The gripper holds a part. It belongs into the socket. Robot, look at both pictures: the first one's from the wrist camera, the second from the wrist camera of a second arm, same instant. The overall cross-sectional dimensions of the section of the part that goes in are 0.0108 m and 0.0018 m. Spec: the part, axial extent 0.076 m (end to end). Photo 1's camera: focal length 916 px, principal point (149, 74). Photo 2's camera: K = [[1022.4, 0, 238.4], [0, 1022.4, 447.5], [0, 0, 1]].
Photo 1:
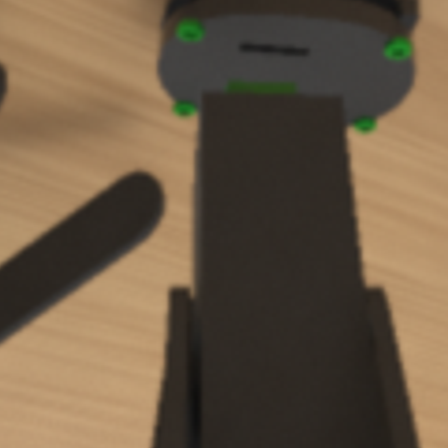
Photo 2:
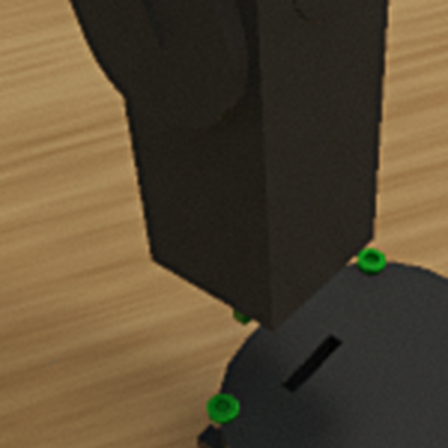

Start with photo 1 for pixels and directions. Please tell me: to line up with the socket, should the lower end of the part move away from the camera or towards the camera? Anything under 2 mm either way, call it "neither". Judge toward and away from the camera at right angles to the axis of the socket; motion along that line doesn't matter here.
away
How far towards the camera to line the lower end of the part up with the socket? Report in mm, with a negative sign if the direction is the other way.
-6.9
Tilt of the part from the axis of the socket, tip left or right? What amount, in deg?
left, 4 deg
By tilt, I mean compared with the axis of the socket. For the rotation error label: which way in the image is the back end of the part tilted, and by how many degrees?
Right, 4°
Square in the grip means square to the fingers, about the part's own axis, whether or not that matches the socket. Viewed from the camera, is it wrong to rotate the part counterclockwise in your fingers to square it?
No
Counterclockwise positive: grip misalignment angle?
-5°
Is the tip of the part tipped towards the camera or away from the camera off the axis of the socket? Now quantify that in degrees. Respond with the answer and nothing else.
away, 6 deg
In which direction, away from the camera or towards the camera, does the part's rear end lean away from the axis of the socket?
towards
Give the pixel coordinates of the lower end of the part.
(261, 85)
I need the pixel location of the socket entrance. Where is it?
(274, 50)
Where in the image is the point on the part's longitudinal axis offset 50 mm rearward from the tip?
(278, 409)
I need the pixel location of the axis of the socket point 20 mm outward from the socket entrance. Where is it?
(270, 155)
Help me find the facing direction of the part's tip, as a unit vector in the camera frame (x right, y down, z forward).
[0.03, -0.78, 0.62]
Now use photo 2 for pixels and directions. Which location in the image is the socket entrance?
(312, 362)
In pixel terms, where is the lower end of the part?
(265, 301)
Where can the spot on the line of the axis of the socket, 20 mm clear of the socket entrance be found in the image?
(319, 272)
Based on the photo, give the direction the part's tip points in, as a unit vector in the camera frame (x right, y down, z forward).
[0.06, 0.59, 0.81]
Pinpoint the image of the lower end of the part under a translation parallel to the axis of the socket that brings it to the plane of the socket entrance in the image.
(264, 349)
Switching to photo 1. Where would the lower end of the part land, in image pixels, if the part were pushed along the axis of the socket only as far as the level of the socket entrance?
(263, 26)
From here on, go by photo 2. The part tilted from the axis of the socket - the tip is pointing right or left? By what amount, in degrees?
right, 3 deg
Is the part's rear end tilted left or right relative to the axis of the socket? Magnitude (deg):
left, 3 deg
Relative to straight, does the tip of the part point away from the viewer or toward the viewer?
toward
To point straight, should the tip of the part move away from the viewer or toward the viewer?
away
